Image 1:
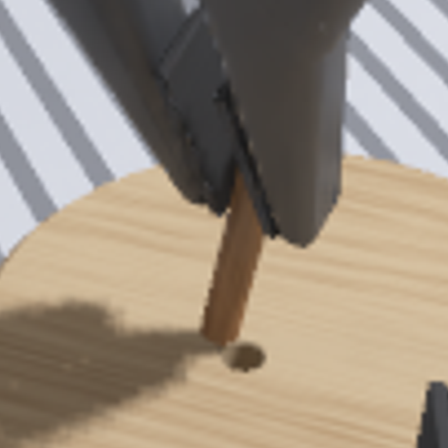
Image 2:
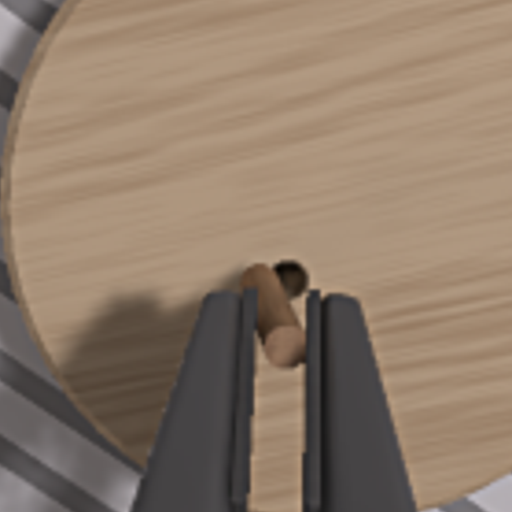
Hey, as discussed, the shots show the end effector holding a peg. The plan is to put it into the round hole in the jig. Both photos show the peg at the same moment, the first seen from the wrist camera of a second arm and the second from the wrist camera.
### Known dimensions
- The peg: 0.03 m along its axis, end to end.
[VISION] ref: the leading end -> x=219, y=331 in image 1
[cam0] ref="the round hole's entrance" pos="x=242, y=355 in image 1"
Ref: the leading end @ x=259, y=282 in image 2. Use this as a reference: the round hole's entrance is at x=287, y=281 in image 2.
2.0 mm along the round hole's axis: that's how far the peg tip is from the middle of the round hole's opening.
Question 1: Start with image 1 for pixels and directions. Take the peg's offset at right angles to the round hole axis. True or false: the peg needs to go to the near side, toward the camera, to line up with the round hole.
True
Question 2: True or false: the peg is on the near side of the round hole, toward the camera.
False
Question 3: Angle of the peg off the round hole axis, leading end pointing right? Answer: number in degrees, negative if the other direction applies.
-7
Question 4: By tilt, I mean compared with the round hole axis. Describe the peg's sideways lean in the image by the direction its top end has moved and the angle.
Right, 7°
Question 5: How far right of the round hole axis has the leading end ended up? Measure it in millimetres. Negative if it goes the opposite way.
-3.2
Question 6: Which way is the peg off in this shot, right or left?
It's off to the left.
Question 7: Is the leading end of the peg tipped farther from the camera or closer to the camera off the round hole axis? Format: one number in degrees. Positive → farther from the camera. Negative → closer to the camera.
2
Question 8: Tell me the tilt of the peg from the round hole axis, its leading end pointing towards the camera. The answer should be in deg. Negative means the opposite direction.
-2
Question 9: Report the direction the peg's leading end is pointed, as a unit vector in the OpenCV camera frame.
[-0.16, 0.67, 0.72]
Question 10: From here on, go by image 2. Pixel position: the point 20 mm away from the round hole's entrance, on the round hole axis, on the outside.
x=286, y=325
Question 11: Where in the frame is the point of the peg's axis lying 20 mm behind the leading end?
x=276, y=322
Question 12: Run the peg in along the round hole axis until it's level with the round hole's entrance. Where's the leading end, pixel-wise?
x=259, y=278
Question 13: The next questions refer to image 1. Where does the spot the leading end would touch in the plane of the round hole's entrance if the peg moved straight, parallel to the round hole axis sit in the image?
x=218, y=343
